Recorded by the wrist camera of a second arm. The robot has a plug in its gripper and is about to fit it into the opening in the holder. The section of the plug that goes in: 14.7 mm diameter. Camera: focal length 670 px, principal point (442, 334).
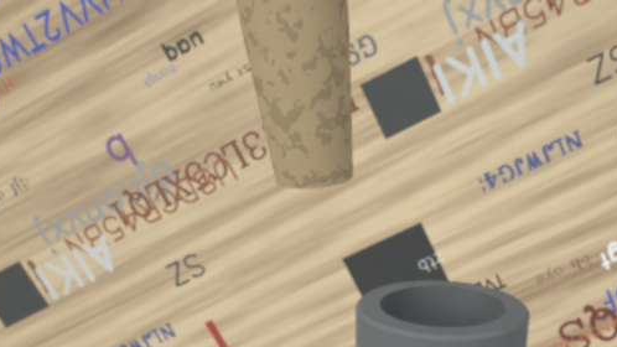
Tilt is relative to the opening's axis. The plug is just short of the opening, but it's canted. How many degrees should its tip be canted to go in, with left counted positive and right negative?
+5.2°

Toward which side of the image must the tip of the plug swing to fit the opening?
Left

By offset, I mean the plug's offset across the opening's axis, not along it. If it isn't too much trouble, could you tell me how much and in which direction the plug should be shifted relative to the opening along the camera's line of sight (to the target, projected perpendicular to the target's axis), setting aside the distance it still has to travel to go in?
29.0 mm toward the camera

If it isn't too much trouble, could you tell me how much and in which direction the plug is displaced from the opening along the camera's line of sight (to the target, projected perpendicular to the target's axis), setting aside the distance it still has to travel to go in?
29.0 mm away from the camera

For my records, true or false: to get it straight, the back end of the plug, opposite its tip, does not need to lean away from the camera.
False

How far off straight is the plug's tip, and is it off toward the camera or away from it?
5.4°, away from the camera

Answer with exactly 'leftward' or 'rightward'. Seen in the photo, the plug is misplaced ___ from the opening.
leftward
